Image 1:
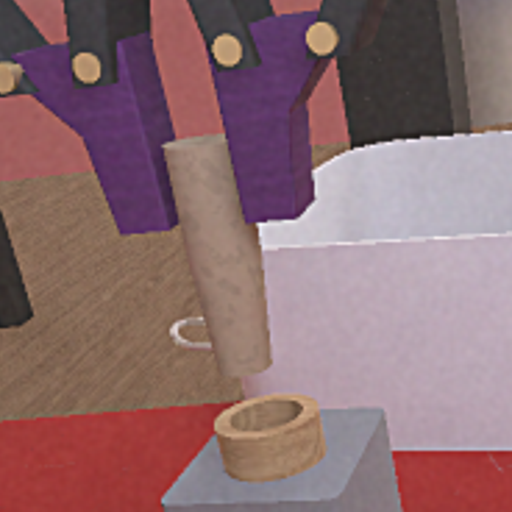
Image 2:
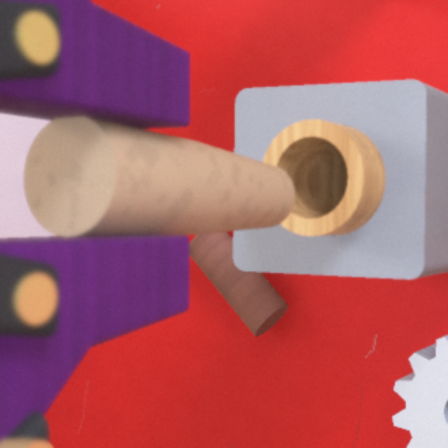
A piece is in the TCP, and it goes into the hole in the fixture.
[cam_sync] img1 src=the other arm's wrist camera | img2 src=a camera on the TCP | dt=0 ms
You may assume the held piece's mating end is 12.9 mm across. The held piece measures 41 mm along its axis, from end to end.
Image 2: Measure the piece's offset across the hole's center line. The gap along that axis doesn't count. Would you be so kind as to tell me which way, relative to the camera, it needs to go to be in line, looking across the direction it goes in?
Toward the camera

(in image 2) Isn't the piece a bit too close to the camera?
No

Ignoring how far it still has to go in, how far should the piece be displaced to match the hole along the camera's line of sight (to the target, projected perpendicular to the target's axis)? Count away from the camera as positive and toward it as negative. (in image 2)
-3 mm

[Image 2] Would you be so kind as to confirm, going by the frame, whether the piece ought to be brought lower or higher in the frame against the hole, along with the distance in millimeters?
Higher, 3 mm

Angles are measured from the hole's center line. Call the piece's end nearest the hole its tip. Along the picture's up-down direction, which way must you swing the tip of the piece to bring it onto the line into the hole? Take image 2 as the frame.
Upward

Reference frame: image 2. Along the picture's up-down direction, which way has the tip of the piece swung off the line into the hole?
Downward
